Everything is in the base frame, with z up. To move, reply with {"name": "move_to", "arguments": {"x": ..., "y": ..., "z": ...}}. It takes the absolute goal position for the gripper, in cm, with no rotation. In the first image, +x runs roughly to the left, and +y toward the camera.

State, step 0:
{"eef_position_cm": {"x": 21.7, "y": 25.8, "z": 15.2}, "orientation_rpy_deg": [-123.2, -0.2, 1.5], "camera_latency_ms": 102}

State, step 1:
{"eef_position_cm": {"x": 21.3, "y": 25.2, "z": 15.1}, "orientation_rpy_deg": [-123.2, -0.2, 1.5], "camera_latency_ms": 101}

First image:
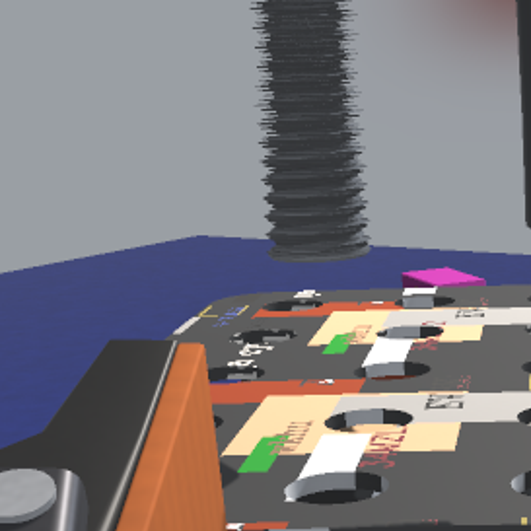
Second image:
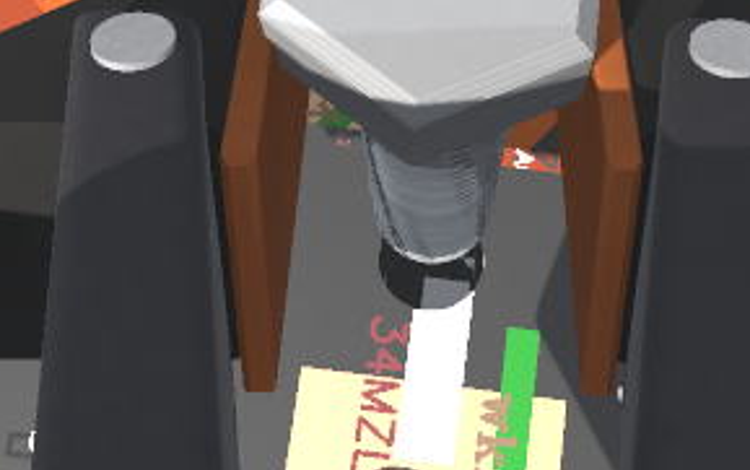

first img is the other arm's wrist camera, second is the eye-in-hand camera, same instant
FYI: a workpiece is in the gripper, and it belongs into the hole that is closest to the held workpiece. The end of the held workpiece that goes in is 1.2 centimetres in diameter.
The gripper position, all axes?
{"x": 21.3, "y": 25.2, "z": 15.1}
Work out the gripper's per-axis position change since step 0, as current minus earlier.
{"x": -0.4, "y": -0.6, "z": -0.1}
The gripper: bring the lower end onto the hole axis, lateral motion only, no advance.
{"name": "move_to", "arguments": {"x": 21.3, "y": 25.2, "z": 15.1}}
